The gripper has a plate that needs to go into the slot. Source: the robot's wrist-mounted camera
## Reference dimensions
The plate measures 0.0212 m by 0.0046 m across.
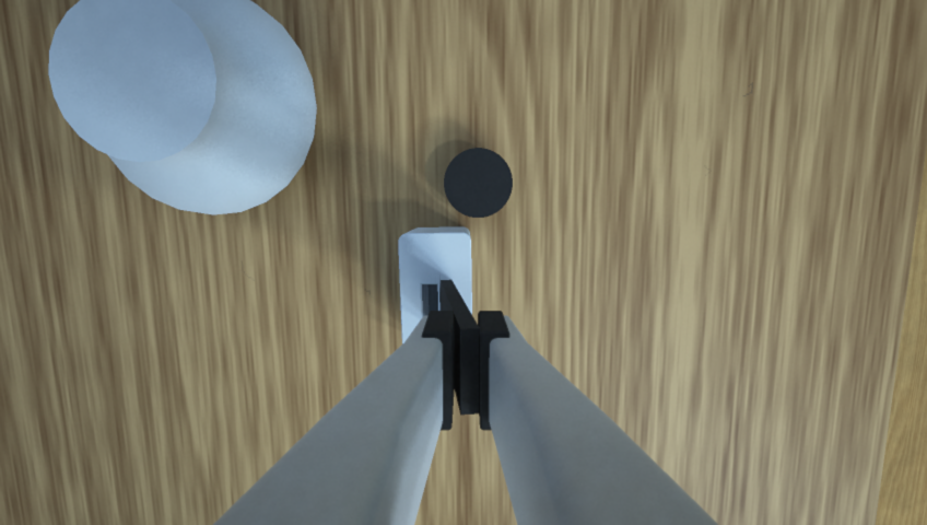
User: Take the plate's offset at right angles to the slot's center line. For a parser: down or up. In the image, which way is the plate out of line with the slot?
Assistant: up

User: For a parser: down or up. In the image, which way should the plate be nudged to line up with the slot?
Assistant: down

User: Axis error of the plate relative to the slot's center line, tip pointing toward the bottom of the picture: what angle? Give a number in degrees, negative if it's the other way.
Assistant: 1

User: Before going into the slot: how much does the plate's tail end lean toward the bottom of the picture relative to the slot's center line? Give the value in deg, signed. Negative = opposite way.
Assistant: -1

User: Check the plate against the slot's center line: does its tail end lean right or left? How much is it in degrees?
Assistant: Right, 7 deg

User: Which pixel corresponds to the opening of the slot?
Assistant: (430, 313)

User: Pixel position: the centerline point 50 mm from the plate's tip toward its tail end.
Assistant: (459, 343)

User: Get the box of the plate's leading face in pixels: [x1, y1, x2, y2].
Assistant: [440, 279, 452, 332]

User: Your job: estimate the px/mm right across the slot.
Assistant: 2.5

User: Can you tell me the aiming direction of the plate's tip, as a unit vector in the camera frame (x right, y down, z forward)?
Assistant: [-0.12, -0.13, 0.98]

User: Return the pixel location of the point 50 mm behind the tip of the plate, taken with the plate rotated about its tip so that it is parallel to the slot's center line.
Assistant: (438, 346)
